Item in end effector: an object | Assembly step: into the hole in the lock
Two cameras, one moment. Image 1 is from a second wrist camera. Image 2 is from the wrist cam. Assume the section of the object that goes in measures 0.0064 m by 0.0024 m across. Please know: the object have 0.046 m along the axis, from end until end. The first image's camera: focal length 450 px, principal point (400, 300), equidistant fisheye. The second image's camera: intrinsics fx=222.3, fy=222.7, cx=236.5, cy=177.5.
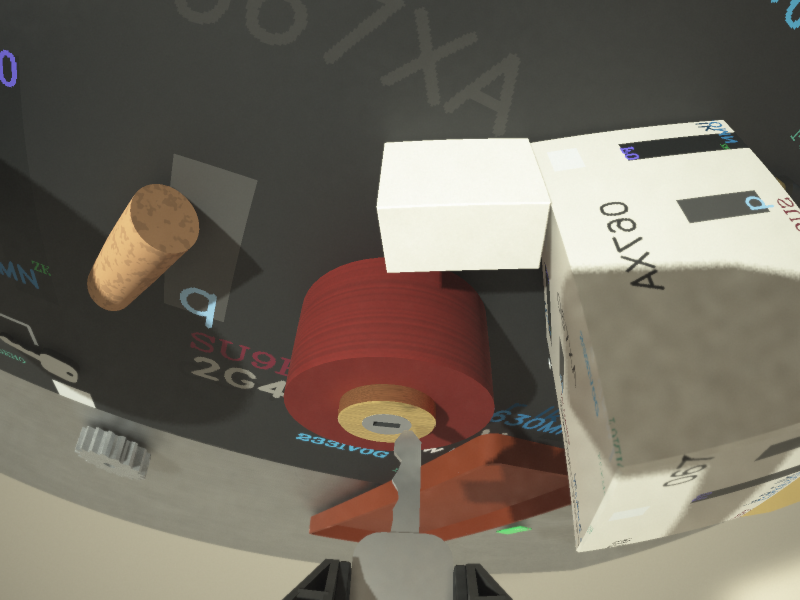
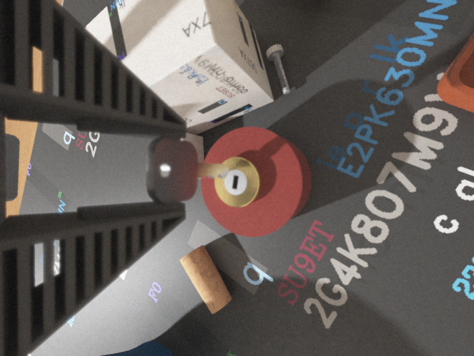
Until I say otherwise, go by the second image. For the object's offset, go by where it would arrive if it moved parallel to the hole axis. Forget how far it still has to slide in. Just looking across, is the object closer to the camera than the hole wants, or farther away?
farther away
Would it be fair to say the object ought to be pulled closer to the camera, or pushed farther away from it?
pulled
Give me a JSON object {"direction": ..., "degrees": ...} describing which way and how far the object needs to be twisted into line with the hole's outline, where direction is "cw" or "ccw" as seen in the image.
{"direction": "cw", "degrees": 7.7}
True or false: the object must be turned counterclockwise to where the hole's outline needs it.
False
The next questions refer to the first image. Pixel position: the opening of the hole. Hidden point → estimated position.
(386, 424)
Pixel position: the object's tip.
(407, 432)
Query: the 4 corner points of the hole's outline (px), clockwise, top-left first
(373, 421), (400, 423), (399, 428), (372, 425)
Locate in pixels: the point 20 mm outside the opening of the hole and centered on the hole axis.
(382, 501)
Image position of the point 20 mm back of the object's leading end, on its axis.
(404, 512)
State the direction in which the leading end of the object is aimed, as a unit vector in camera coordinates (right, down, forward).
[0.04, -0.76, 0.65]
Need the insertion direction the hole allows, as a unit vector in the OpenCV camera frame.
[0.04, -0.76, 0.64]
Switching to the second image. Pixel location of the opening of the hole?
(235, 182)
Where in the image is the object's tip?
(226, 171)
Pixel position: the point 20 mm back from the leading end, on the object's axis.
(202, 171)
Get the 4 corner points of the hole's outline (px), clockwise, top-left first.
(233, 175), (238, 175), (236, 189), (232, 188)
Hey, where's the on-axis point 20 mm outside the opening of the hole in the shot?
(213, 184)
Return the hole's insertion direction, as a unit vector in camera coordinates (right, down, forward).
[0.44, -0.02, 0.90]
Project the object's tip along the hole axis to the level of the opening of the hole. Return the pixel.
(229, 171)
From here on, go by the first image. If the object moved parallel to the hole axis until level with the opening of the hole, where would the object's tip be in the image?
(408, 419)
